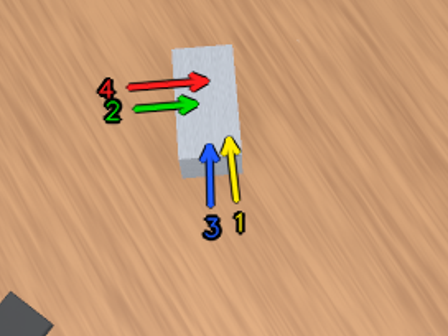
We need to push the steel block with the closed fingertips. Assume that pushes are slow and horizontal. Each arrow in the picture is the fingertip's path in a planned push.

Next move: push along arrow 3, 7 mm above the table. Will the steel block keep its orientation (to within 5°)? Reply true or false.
true
